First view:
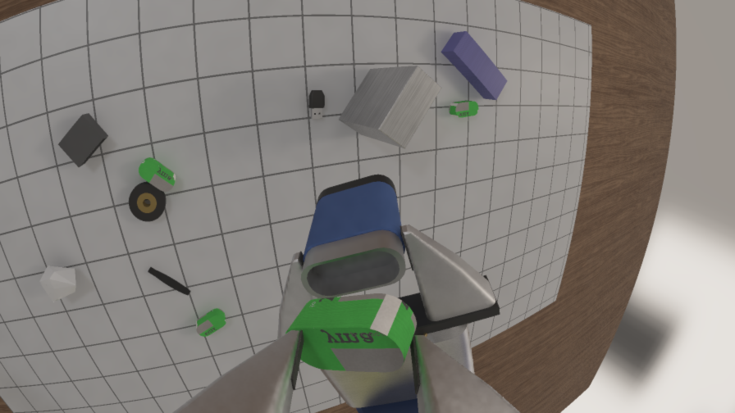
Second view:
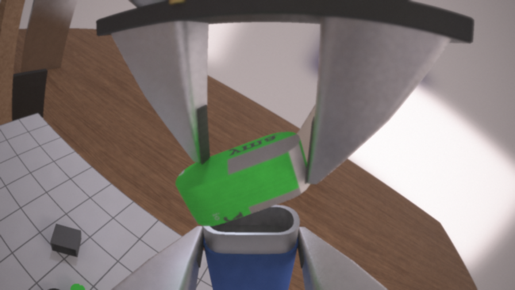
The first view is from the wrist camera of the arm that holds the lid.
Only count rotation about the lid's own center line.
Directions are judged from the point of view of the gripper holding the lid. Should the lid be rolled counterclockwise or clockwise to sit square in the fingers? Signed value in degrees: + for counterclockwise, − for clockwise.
-27
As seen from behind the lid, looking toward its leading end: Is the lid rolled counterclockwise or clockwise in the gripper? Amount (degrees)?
counterclockwise, 27°
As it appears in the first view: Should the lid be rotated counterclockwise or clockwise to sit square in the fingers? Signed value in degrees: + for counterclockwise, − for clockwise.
-27
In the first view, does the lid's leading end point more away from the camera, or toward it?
away
